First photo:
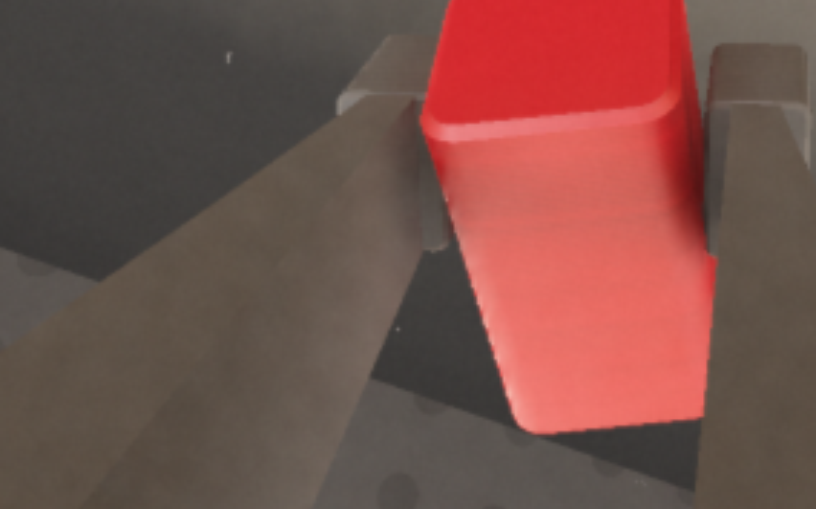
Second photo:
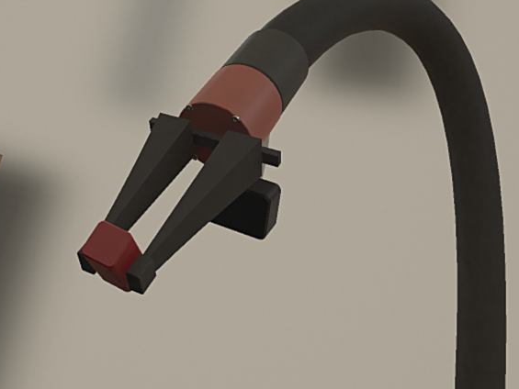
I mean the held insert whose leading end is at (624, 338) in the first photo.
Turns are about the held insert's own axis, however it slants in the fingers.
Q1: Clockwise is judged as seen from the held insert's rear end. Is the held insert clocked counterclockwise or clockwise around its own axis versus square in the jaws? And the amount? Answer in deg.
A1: 4 deg counterclockwise
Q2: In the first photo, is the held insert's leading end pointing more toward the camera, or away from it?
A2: Away
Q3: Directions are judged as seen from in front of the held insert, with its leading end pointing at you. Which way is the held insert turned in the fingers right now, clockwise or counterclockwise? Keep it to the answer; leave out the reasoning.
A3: Clockwise
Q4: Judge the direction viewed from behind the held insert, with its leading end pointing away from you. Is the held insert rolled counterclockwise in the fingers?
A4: Yes
